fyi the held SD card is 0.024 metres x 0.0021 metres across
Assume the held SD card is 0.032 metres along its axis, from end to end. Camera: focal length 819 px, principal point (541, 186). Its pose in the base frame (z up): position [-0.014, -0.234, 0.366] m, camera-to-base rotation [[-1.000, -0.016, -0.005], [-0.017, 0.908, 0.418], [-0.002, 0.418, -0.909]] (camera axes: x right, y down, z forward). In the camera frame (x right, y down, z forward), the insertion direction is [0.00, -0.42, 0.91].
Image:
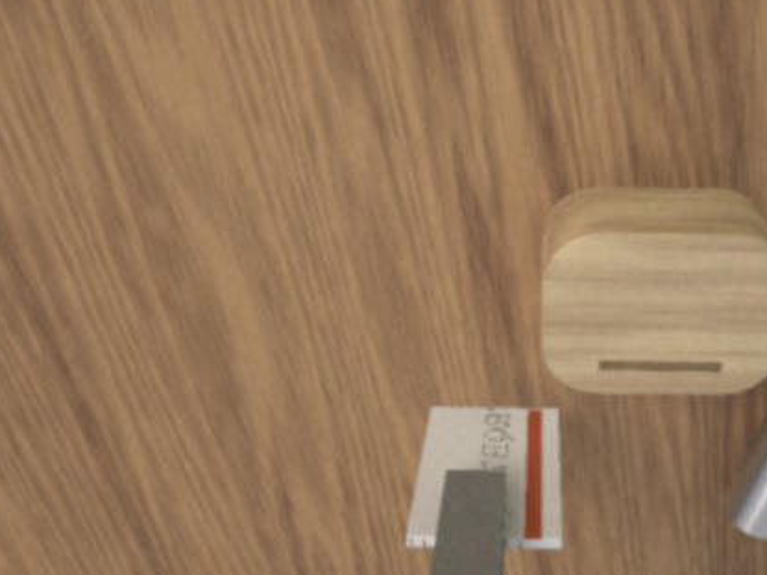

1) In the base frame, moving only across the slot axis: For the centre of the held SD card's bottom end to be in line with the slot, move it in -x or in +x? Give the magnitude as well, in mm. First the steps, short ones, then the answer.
Move right ≈ 32.8 mm, along [-1.00, -0.09, 0.00]
Move away from the camera ≈ -1.2 mm, along [-0.09, 1.00, 0.00]
x: 32.8 × -1.0 + -1.2 × -0.09 = -32.7 mm
So: -x, 32.7 mm
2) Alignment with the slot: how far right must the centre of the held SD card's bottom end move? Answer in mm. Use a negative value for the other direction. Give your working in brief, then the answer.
Leading end at (494, 411), slot at (660, 367)
Gap along the axis ≈ 9.0 mm
Pushed straight in, it lands at (497, 381)
Its miss has a component of 164.1 px left
Scale that way ≈ 5.01 px/mm
Offset = 164.1 / 5.01 = 32.8 mm
So: 32.8
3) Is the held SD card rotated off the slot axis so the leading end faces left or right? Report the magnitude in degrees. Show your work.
Leading end at (494, 411)
10 mm back along its center line: (491, 447)
If it were straight, that would be at (491, 448)
The difference has a component of 0.2 px right
At about 5.55 px/mm, that's 0.2 / 5.55 = 0.0 mm
Its rear end leans asin(0.0 / 10) = 0° that way
So: 0°
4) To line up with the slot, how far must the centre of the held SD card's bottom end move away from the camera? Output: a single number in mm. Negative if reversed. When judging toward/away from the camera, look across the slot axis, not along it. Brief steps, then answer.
Leading end at (494, 411), slot at (660, 367)
Gap along the axis ≈ 9.0 mm
Pushed straight in, it lands at (497, 381)
Its miss has a component of 4.7 px away from the camera
Scale that way ≈ 4.07 px/mm
Offset = 4.7 / 4.07 = 1.2 mm
So: -1.2
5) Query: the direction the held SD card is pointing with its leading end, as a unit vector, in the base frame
[0.00, 0.04, -1.00]
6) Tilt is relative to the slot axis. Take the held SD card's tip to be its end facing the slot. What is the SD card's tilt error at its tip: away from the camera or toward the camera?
The tip is off by 2° away from the camera.
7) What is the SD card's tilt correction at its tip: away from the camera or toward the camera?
The tip needs 2° toward the camera.
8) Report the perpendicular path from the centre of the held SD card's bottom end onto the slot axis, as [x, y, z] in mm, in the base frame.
[-32.5, -4.0, 0.0]
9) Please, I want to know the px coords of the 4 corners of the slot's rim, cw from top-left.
(600, 361), (722, 363), (721, 373), (599, 371)
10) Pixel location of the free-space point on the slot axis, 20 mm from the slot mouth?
(675, 437)
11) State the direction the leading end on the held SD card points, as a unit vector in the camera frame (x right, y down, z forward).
[0.00, -0.38, 0.92]
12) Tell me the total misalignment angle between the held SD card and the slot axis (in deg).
2°
